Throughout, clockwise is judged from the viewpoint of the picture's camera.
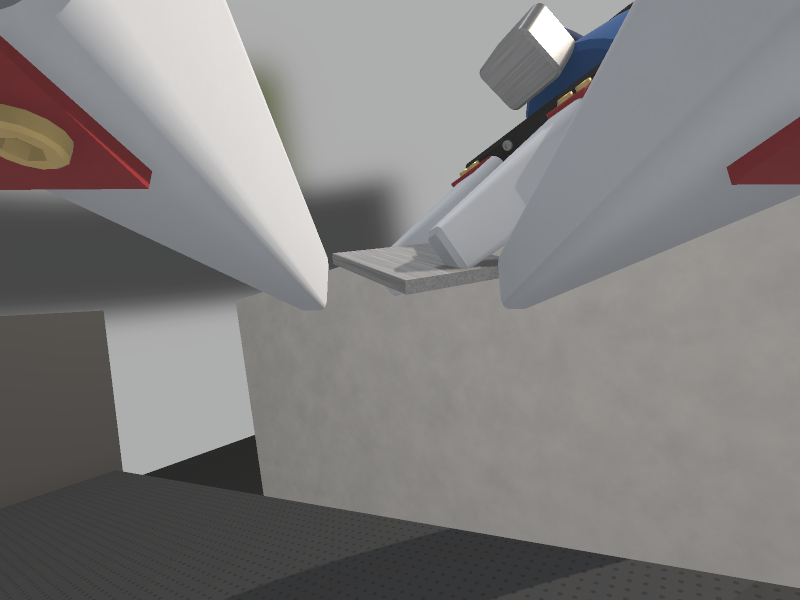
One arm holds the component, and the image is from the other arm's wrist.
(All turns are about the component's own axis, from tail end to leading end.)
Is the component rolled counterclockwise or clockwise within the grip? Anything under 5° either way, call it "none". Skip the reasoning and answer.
Clockwise
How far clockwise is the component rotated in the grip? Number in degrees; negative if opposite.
22
